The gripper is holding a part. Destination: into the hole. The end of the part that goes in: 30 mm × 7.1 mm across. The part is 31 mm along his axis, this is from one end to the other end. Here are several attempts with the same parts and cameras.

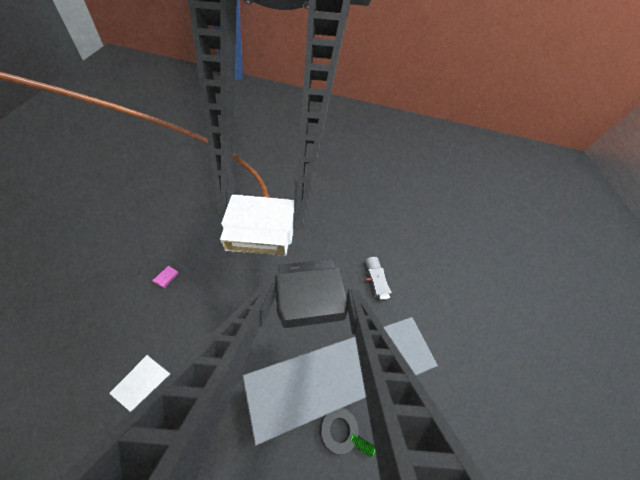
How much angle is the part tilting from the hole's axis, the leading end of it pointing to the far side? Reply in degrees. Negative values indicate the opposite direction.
7
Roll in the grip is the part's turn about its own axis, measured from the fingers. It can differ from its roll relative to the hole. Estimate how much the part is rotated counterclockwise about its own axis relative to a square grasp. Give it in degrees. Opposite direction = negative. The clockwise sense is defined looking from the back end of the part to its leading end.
1
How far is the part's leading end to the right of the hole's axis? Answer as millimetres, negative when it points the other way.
29.3

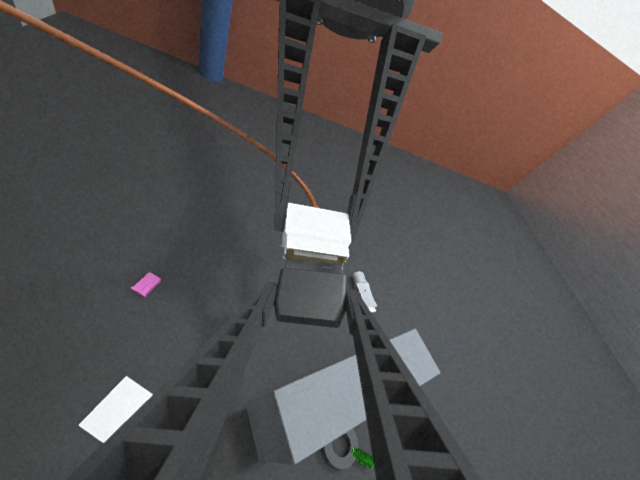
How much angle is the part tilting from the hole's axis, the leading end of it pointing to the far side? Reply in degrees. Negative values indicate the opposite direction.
-1
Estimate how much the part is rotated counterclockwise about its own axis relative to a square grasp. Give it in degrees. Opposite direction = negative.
0
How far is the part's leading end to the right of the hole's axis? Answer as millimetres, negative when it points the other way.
-0.6

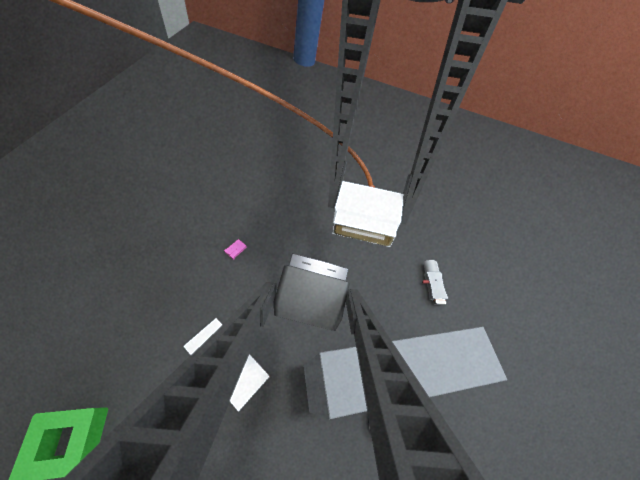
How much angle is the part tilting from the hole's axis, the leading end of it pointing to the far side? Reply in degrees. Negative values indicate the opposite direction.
-14
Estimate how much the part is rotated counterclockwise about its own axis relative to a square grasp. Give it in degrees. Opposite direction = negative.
-8
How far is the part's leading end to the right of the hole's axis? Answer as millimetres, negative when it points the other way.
-19.2

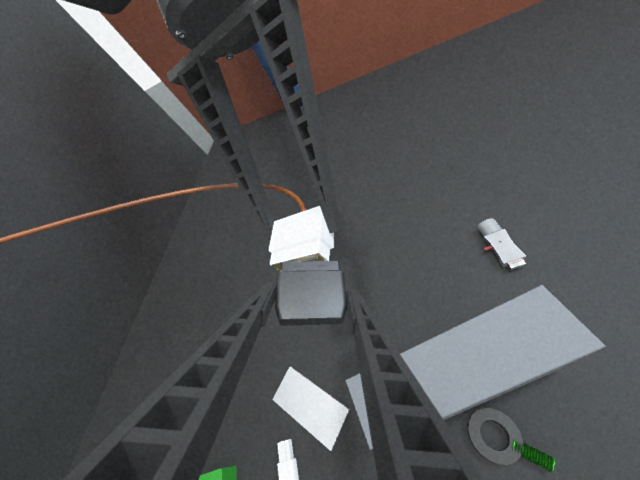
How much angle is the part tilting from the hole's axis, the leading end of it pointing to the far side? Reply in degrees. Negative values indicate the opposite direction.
4
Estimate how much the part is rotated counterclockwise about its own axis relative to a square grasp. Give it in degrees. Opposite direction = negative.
0
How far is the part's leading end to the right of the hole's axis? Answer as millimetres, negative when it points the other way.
6.5

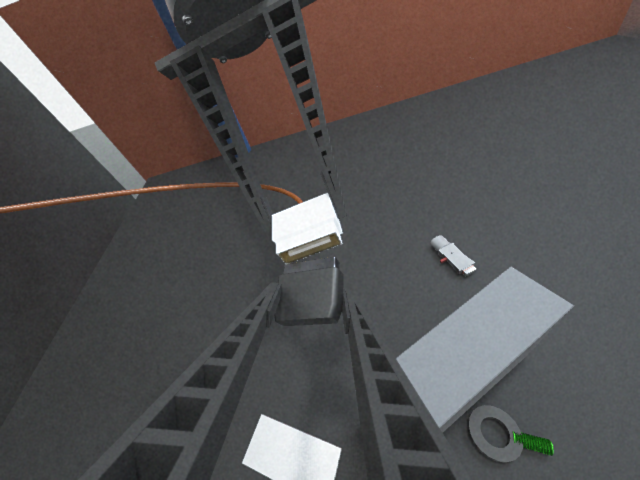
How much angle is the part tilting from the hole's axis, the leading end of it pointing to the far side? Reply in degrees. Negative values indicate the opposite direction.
-11
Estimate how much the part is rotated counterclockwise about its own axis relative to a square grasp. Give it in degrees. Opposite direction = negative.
28

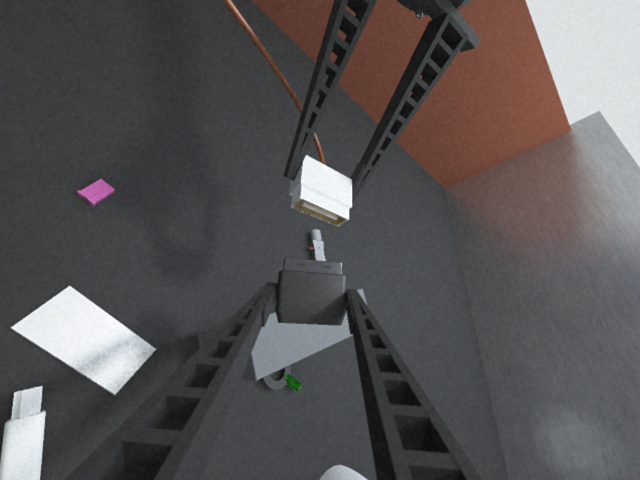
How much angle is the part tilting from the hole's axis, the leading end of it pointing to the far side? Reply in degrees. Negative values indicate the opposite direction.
-10
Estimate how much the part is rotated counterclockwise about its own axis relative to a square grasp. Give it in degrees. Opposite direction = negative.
-9
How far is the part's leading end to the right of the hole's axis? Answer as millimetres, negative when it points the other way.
-2.5

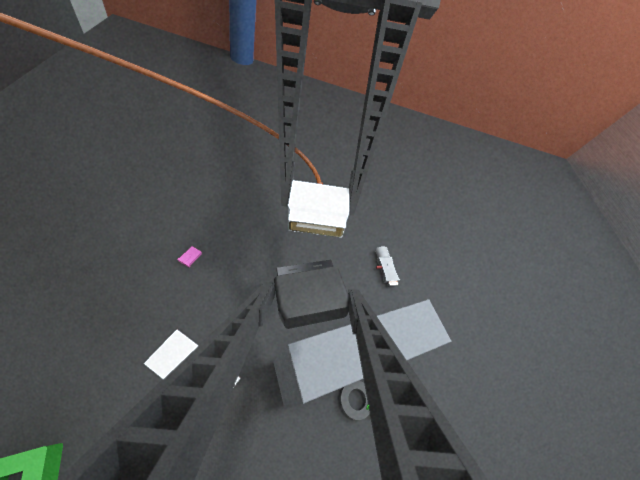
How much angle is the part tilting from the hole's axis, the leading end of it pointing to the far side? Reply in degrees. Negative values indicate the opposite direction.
14
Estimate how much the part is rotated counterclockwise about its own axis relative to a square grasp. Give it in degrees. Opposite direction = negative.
1
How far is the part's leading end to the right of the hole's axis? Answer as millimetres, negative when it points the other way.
-4.5
